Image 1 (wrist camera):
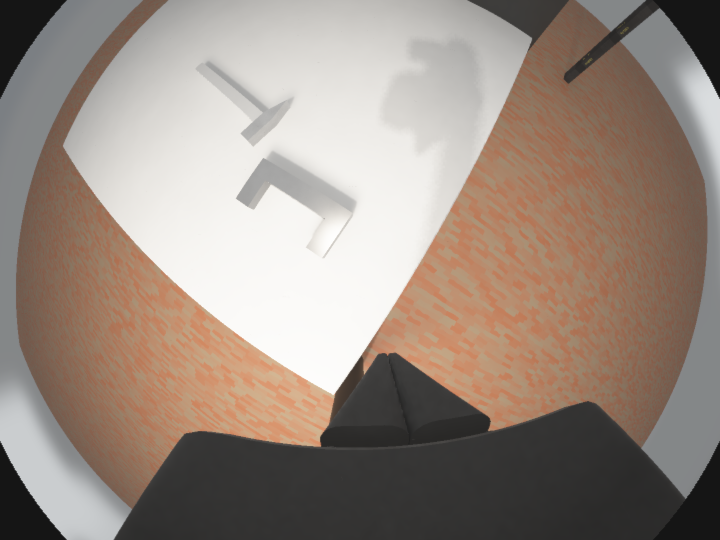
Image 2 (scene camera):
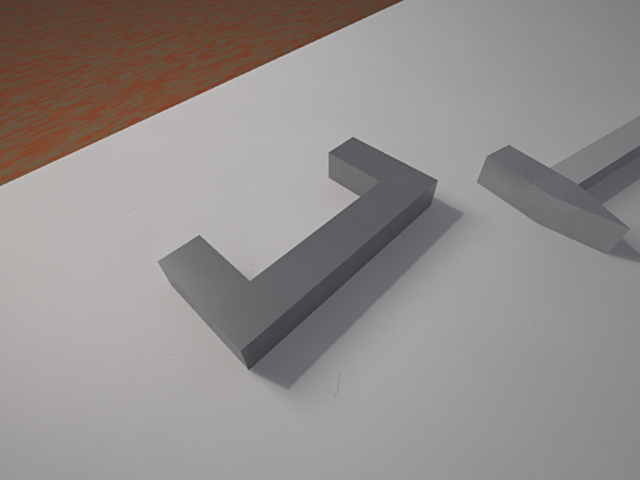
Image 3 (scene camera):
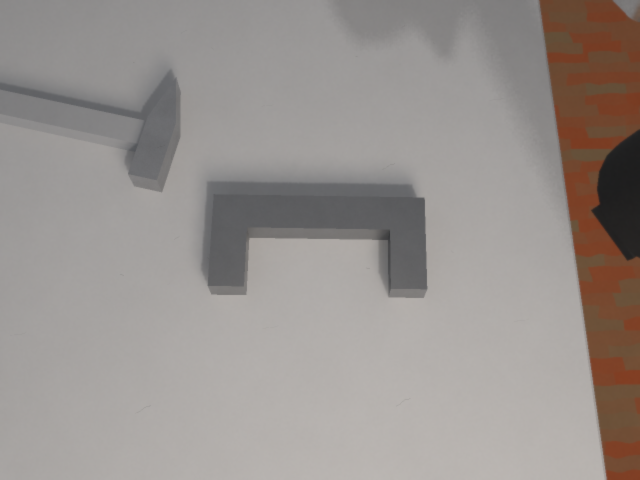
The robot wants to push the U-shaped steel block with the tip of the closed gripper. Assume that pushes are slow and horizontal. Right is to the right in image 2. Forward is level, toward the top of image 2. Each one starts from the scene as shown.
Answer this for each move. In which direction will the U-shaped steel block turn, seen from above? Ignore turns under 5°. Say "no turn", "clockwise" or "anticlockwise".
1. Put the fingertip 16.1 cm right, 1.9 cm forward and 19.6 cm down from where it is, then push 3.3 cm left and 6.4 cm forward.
clockwise
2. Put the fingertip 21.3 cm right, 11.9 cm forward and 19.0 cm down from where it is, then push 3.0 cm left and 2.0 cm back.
no turn
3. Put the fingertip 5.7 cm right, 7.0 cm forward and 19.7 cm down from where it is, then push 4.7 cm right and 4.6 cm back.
anticlockwise
